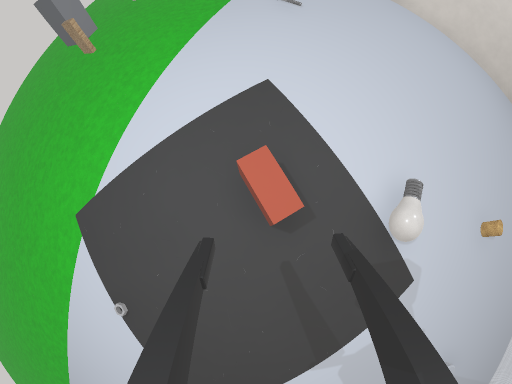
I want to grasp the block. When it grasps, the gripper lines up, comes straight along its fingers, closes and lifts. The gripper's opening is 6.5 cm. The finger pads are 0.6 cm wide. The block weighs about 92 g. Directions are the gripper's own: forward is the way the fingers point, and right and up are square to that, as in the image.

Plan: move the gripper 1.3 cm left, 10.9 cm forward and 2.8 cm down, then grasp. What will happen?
A finger hits the block on the way in.

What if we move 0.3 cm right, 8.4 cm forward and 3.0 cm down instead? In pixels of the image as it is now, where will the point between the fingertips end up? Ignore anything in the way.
[269, 213]

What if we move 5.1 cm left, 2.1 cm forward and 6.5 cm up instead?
[178, 118]
